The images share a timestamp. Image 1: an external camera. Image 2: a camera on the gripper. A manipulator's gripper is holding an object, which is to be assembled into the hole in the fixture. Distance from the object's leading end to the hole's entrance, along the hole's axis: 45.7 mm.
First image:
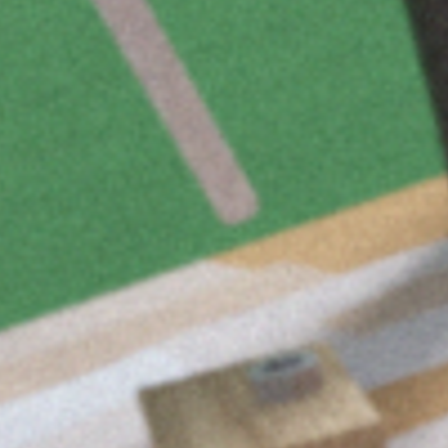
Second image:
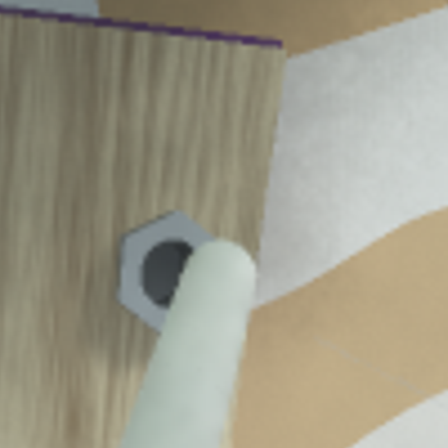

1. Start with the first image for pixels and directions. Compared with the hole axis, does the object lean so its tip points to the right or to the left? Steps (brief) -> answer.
Tip at [239, 210]
50 mm back along its center line: [154, 61]
If it were straight, that would be at [189, 29]
The difference has a component of 42.3 px to the left
At about 3.87 px/mm, that's 42.3 / 3.87 = 10.9 mm
Its tail end leans asin(10.9 / 50) = 13° that way, so its tip points to the right
Final answer: Right
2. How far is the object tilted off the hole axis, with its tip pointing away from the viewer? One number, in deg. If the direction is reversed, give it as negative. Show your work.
If it were straight, the object would be seen about 77° from end-on
It's seen about 59° from end-on
Its tail end leans 77 - 59 = 18° toward the viewer, so its tip points away from the viewer
Final answer: 18
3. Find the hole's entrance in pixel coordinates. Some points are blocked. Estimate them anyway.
[283, 364]
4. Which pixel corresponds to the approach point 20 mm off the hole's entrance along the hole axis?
[264, 298]
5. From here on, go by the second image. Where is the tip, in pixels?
[219, 278]
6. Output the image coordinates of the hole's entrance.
[172, 274]
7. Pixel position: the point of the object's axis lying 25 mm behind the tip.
[202, 338]
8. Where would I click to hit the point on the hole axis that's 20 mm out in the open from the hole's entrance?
[190, 279]
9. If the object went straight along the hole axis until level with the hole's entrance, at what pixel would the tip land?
[172, 266]
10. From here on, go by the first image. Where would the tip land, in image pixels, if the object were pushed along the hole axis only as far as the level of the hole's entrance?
[281, 363]
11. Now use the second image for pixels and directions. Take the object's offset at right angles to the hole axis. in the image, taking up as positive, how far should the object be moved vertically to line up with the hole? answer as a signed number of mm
-1.4 mm
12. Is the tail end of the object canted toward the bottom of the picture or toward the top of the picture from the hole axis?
Down
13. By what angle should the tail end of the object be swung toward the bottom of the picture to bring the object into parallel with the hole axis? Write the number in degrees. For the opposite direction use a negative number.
-15
